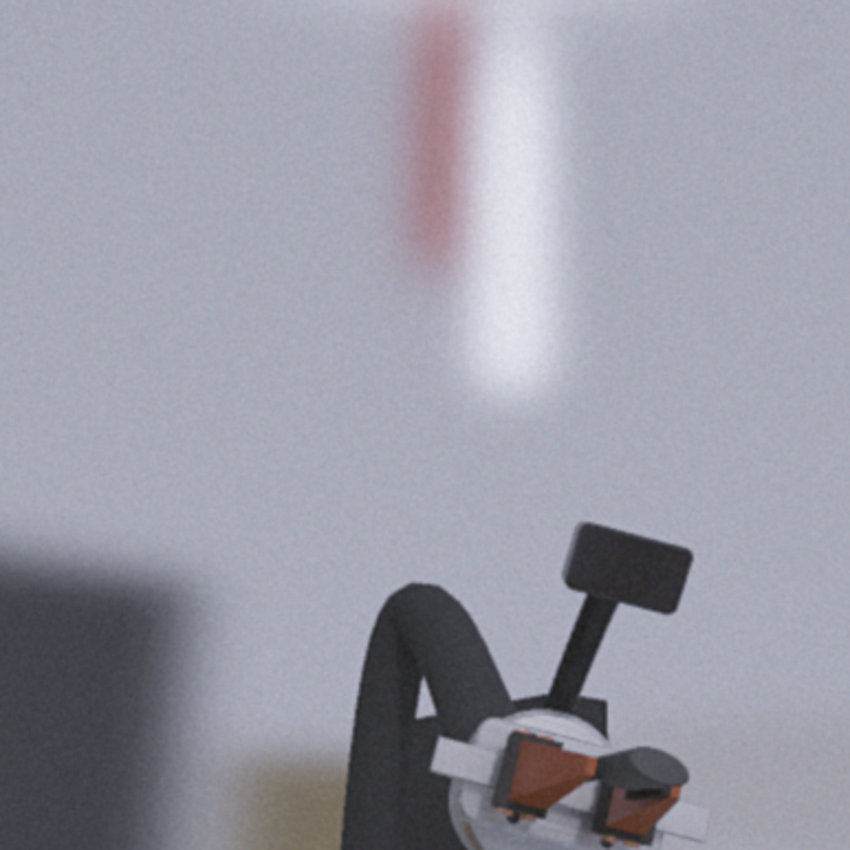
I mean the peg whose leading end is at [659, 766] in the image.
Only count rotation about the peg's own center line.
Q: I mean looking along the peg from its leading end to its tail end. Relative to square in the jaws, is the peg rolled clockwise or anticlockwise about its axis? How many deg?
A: Clockwise, 7.7°
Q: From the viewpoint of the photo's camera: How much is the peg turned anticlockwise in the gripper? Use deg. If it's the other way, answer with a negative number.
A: -7.7
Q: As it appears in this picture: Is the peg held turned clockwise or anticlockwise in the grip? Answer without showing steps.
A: Clockwise
